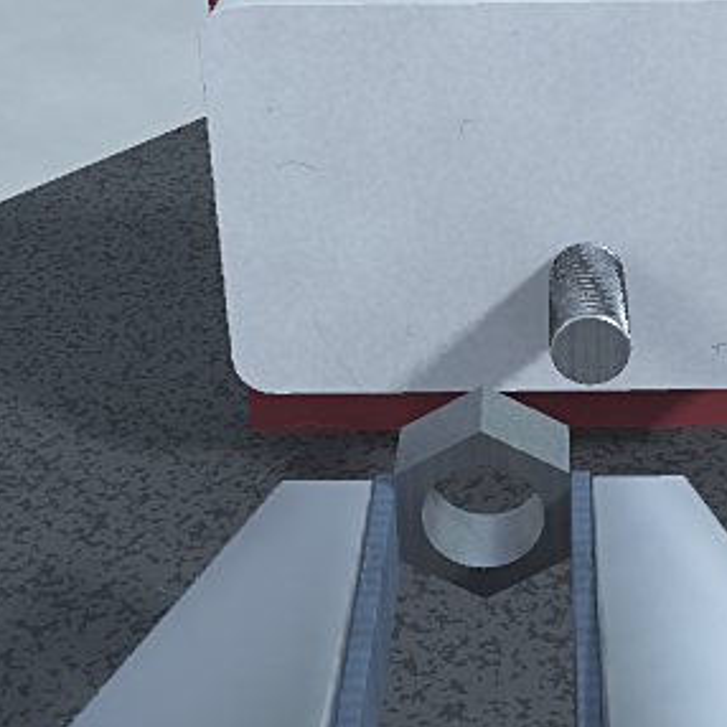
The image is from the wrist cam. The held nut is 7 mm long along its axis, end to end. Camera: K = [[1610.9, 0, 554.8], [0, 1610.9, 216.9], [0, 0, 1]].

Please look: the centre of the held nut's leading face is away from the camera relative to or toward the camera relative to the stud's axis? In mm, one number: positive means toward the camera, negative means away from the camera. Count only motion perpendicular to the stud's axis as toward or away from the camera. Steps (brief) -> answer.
Leading end at [486, 466], stud at [590, 351]
Gap along the axis ≈ 29.6 mm
Pushed straight on, it lands at [496, 293]
Its miss has a component of 57.7 px toward the camera
Scale that way ≈ 9.32 px/mm
Offset = 57.7 / 9.32 = 6.2 mm
So: 6.2
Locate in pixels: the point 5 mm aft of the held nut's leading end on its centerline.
[484, 503]
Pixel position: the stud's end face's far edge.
[590, 385]
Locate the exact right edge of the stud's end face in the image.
[630, 351]
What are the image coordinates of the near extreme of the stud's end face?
[591, 315]
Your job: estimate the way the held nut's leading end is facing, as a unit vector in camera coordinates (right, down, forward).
[-0.01, -0.41, 0.91]
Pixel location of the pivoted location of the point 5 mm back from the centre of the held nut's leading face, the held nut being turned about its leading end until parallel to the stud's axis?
[483, 503]
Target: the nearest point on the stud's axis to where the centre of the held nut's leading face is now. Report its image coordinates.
[599, 533]
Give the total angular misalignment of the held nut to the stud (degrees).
0°
